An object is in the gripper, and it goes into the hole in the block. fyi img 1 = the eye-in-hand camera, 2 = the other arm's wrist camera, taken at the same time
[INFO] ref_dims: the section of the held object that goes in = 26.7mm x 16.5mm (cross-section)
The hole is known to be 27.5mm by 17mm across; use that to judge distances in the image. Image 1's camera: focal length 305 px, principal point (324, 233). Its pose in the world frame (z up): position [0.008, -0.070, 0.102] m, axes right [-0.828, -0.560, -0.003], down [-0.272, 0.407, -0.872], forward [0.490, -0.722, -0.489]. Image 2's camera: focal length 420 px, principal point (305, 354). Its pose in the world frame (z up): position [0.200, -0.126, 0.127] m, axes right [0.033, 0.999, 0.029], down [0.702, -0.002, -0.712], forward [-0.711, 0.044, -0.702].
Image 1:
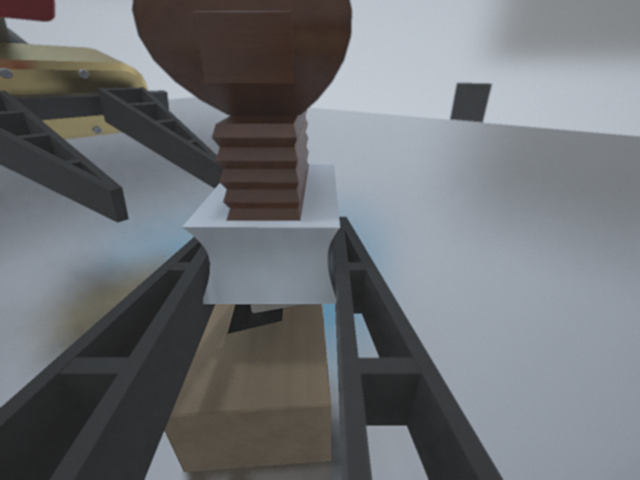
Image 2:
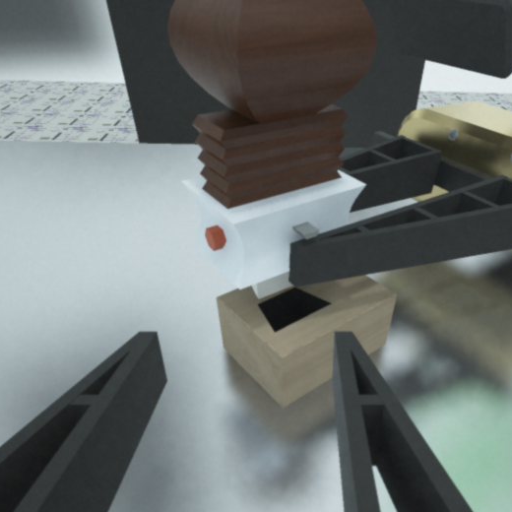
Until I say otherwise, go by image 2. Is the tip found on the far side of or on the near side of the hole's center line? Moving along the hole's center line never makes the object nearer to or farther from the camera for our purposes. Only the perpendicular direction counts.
far side
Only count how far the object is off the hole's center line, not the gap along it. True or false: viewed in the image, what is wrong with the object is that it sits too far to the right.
False
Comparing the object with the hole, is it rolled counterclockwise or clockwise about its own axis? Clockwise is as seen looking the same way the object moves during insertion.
clockwise
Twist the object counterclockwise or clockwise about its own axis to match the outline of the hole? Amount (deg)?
4° counterclockwise
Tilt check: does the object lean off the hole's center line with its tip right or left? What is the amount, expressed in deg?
0°
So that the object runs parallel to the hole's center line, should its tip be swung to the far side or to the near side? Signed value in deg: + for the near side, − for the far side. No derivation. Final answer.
0
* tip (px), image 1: (284, 286)
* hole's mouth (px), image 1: (259, 302)
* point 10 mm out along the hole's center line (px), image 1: (256, 280)
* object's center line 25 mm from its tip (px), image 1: (279, 221)
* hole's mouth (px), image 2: (290, 306)
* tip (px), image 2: (276, 277)
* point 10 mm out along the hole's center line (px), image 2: (290, 284)
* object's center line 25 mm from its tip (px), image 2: (275, 215)
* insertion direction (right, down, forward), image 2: [-0.03, 0.71, 0.70]
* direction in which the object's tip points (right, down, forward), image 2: [-0.03, 0.71, 0.70]
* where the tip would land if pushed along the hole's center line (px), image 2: (277, 293)
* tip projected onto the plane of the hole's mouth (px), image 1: (285, 303)
